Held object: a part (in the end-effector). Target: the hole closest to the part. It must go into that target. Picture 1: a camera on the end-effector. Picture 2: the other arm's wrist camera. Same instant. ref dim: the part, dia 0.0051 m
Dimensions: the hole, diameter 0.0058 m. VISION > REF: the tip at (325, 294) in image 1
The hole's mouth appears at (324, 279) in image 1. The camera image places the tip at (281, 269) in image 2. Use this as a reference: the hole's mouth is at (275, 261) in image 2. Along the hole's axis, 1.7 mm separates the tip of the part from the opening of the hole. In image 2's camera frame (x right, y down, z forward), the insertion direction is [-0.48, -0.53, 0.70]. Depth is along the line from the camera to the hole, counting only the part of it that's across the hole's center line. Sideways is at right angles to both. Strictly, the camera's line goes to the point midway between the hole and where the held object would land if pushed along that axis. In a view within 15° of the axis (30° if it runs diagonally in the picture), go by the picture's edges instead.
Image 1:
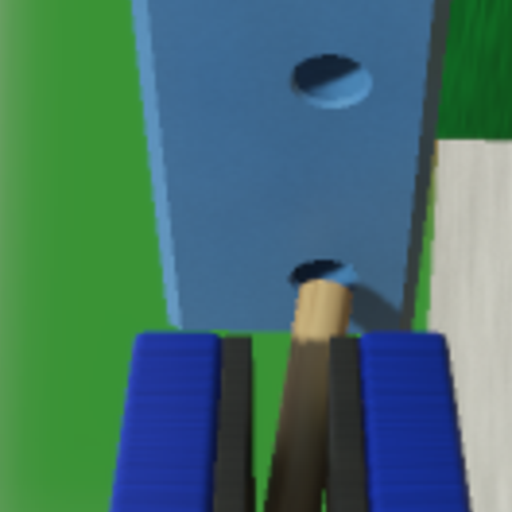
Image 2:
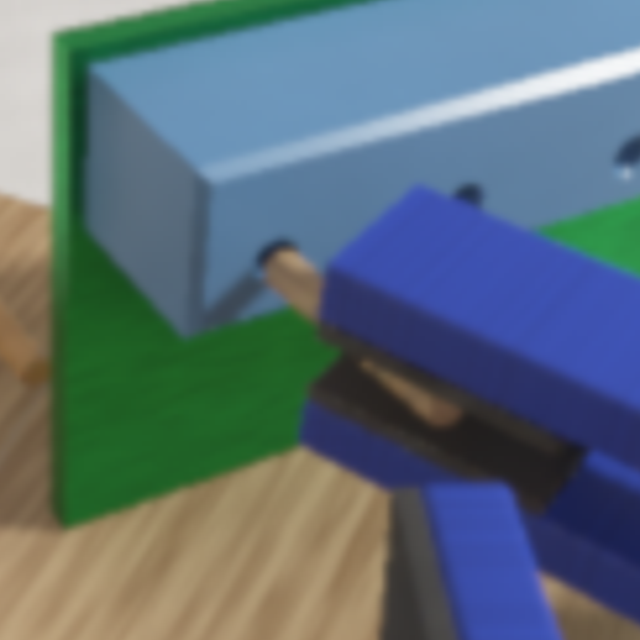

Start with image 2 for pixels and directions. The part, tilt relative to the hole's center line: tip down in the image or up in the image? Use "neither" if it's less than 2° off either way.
Down
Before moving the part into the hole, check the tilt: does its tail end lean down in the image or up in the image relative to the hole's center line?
Up
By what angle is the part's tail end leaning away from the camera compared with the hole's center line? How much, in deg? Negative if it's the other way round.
-5
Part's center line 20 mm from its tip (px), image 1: (296, 483)
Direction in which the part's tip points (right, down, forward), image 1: [0.14, -0.78, 0.60]
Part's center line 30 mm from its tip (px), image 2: (429, 389)
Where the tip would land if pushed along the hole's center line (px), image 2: (274, 262)
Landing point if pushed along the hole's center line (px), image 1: (325, 280)
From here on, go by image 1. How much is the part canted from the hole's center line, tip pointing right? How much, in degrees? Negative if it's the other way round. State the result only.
6
